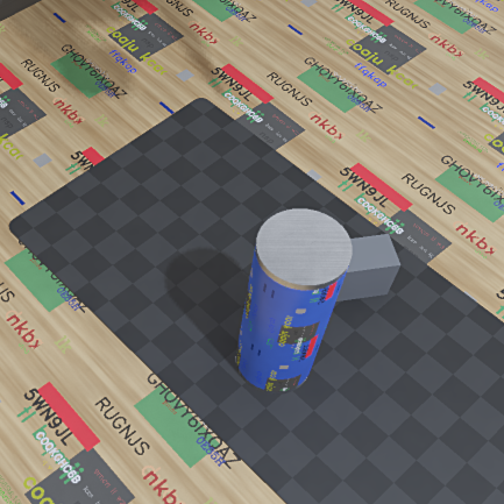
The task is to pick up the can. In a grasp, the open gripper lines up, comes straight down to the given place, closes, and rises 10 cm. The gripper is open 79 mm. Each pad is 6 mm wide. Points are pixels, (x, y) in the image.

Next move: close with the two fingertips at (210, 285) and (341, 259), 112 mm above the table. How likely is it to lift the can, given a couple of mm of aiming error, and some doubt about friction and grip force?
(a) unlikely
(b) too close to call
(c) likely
b
